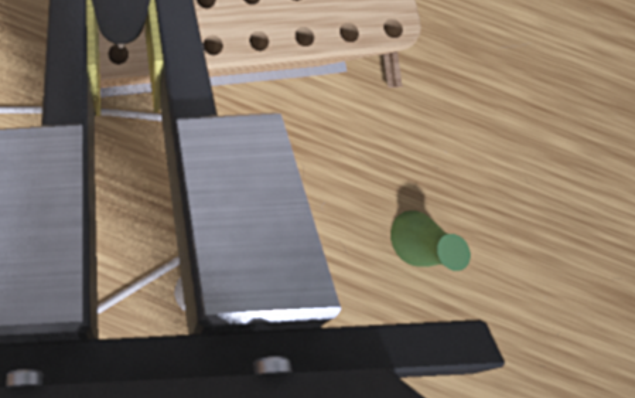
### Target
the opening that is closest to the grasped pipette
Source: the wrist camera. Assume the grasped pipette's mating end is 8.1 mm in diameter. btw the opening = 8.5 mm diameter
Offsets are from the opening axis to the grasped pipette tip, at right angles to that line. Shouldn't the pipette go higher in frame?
No

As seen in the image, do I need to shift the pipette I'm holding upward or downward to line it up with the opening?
downward

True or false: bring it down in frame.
True

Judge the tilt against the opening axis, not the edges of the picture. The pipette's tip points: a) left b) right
b
